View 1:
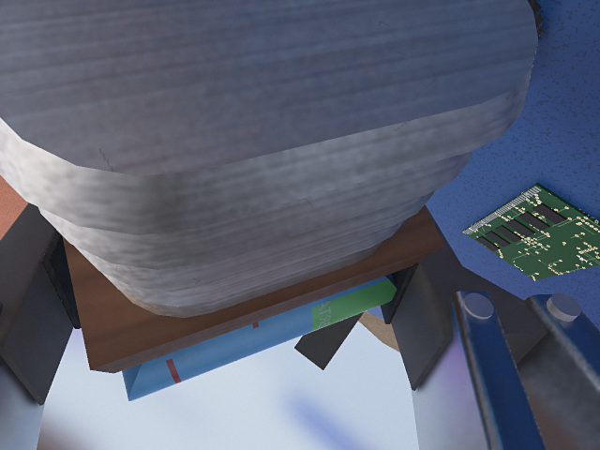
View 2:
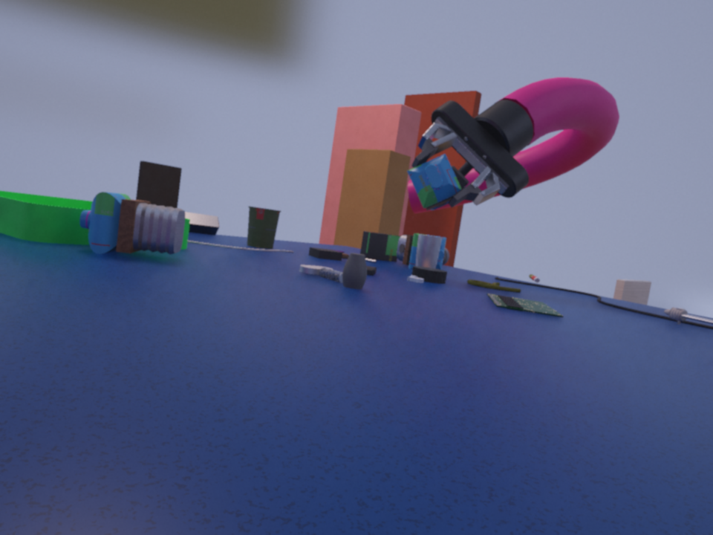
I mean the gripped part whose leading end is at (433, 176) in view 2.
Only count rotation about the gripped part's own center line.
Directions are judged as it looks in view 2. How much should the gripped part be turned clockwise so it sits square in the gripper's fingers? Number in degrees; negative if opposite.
-19
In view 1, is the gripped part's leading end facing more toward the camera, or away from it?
Away
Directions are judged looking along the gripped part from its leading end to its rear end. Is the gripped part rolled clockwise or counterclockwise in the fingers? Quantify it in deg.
Clockwise, 19°
